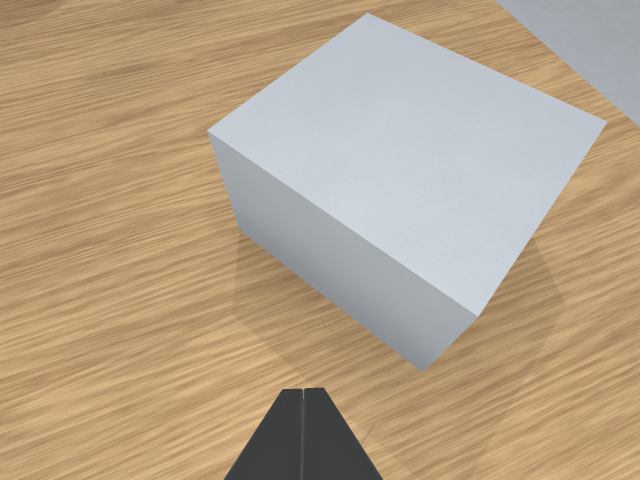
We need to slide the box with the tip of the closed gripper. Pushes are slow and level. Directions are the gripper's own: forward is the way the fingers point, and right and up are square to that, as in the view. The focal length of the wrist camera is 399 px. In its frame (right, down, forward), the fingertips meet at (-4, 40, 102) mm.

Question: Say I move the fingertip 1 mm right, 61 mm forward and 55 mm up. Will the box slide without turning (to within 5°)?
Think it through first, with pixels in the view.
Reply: The push goes from (303, 398) to (302, 155).
In the view, it goes mostly up.
The center of mass is at (393, 184). Projected to the push's height, it's at (398, 167).
The push's line passes left of the center of mass.
Pushing up, left of the center of mass, turns it clockwise.
Answer: No.
